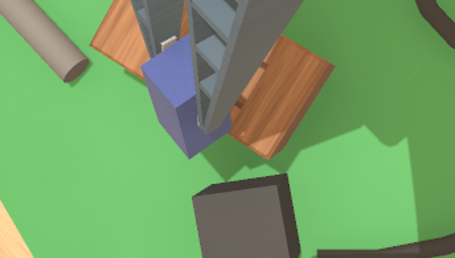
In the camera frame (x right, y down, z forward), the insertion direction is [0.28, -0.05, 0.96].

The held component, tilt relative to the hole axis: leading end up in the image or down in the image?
down

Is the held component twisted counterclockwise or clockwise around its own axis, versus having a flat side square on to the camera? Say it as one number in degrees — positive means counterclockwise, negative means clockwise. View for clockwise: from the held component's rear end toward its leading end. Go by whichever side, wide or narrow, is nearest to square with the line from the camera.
25

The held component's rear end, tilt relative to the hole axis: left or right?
right

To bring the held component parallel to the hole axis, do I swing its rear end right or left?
left

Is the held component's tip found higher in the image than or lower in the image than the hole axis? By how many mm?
17 mm lower

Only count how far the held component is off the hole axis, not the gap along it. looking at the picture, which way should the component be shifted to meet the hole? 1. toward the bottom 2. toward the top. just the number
2

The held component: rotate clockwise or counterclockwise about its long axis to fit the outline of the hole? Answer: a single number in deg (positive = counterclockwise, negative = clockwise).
17

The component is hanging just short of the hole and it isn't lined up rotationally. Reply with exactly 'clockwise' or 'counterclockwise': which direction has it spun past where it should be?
clockwise
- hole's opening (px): (232, 73)
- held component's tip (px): (195, 125)
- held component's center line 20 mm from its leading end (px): (188, 96)
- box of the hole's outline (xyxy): [197, 37, 268, 109]
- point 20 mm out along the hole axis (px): (219, 72)
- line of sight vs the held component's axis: 26°
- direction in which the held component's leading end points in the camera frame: [0.12, 0.44, 0.89]
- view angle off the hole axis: 11°
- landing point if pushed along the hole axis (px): (203, 123)
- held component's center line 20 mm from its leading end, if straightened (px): (177, 129)
